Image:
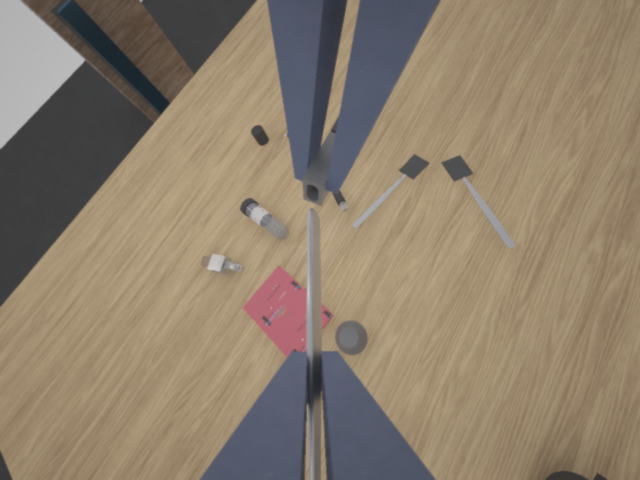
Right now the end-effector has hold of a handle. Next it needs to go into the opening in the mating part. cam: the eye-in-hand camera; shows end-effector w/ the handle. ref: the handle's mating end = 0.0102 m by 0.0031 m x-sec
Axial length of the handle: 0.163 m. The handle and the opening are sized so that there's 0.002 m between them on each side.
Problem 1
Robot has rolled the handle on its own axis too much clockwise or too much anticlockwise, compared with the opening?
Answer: anticlockwise
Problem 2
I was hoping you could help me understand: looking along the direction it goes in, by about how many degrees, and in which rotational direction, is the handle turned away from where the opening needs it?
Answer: 29° counterclockwise
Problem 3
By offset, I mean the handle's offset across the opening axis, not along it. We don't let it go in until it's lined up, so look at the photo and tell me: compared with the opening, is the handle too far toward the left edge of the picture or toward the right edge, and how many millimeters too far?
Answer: Toward the right edge, 4.8 mm
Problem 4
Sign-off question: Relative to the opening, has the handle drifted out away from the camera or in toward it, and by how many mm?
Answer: In toward the camera, 2.1 mm
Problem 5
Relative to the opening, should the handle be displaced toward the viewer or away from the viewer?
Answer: Away from the viewer
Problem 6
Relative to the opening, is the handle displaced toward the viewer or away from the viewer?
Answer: Toward the viewer
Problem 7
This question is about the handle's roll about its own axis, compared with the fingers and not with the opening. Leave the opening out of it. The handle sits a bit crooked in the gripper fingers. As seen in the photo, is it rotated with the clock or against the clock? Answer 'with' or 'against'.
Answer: against
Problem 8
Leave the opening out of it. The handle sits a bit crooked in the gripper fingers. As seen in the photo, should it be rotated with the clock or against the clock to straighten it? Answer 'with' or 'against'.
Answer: with
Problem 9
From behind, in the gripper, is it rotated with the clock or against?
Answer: against
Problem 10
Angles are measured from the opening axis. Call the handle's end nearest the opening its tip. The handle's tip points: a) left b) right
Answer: a
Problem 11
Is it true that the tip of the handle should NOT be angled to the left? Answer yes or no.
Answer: yes
